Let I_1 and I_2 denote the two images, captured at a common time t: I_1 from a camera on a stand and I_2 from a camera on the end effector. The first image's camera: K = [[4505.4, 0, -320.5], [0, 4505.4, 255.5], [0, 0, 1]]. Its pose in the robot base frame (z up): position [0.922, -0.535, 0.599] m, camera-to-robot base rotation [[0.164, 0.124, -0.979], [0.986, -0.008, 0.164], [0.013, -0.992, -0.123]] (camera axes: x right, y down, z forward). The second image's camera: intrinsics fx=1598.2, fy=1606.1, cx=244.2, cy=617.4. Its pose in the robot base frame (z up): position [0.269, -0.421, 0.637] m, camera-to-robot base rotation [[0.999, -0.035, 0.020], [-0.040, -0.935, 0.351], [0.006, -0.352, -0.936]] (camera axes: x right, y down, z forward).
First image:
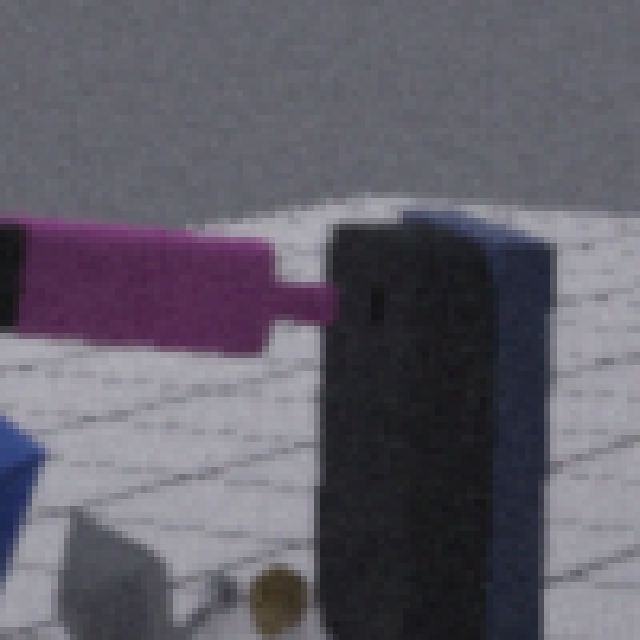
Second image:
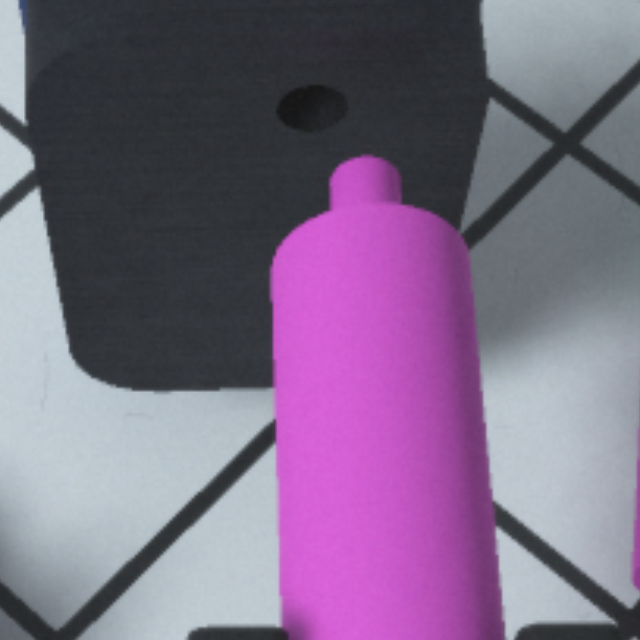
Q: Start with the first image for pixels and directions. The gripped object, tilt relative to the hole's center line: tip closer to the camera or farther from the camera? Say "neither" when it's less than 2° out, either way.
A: neither
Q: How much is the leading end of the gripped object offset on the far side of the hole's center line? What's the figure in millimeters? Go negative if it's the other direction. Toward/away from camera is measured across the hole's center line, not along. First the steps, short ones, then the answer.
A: The first image: tip at (330, 305), hole at (377, 306)
The second image: tip at (364, 179), hole at (312, 109)
Let g be the gap along the axis, d the offset away from the first image's camera, and s the offset downward in the first image
s ≈ -0.2 mm
In the first image it looks 6.9 mm out along the axis: 0.95 g + 0.31 d = 6.9
In the second image it looks 4.5 mm across the axis (right is positive): -1.0 d + 0.05 s = 4.5
Solving: g = 8.7 mm, d = -4.5 mm
Answer: -4.5
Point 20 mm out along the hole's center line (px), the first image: (248, 307)
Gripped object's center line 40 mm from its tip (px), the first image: (68, 281)
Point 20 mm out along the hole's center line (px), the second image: (324, 289)
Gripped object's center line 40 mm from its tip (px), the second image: (387, 556)
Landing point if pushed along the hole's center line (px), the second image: (358, 102)
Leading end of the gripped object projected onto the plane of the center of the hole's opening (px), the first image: (386, 305)
